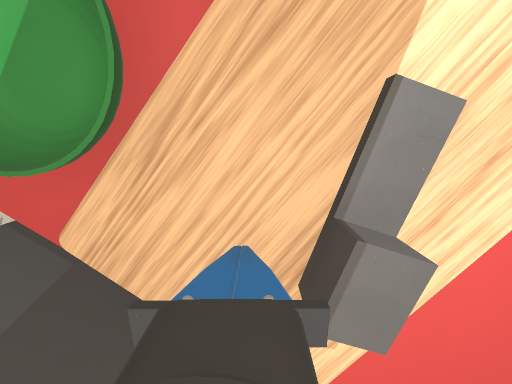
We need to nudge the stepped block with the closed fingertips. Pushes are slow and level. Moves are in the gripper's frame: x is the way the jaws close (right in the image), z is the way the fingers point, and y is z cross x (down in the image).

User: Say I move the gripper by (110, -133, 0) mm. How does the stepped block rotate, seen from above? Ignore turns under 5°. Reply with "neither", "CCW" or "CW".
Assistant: neither
